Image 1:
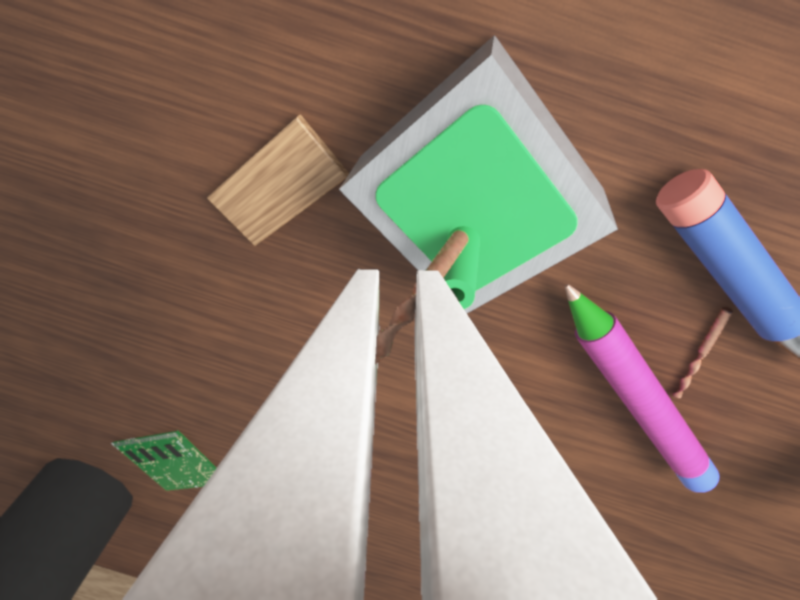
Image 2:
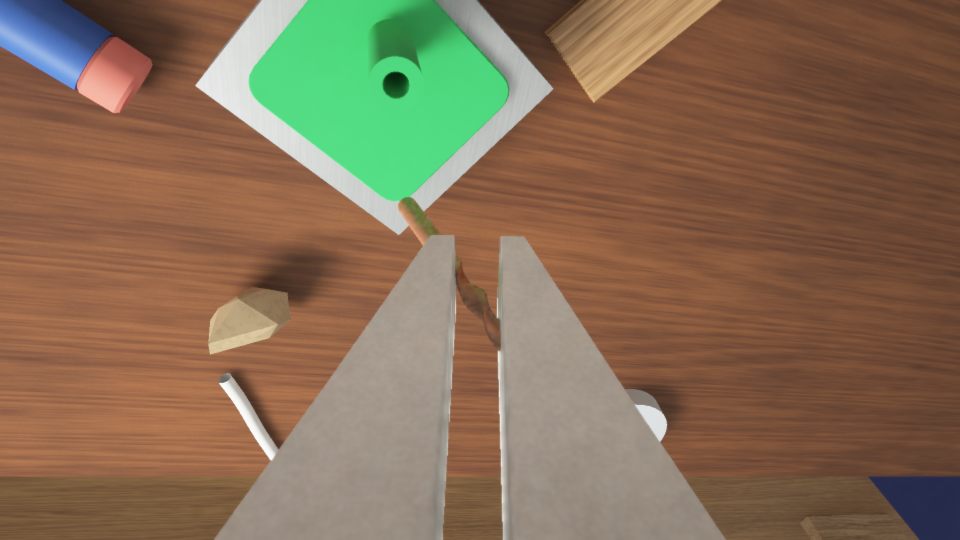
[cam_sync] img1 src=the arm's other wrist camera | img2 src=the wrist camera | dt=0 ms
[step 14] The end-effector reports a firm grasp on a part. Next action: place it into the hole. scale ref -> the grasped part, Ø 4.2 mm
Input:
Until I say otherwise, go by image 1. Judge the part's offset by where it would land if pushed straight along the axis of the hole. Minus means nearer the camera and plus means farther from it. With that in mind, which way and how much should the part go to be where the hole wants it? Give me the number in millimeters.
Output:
+23.9 mm

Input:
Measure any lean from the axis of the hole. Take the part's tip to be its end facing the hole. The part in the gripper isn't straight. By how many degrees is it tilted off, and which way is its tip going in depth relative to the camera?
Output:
2°, tip toward the camera

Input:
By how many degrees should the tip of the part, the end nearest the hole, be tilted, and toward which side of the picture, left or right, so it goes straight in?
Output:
15° to the left

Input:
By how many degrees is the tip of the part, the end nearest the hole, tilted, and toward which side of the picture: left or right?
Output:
15° to the right
